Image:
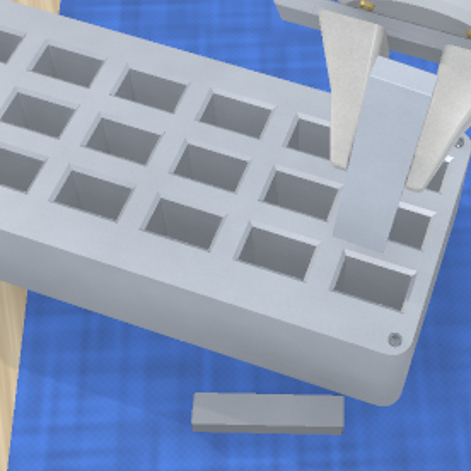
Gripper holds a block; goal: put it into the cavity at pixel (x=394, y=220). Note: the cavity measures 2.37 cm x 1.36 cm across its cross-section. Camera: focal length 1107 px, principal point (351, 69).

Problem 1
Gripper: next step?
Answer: Tilt the block's back end 5° left, pivoting on its tip. Move the block 10.7 mm right and 12.5 mm farther from the camera. Then push it straight in.

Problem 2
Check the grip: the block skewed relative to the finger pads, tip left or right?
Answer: left
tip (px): (360, 235)
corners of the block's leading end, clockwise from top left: (339, 217), (389, 235), (382, 254), (331, 236)
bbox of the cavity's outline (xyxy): [356, 195, 431, 247]
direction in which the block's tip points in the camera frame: [-0.13, 0.62, 0.77]
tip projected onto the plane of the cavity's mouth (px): (359, 248)
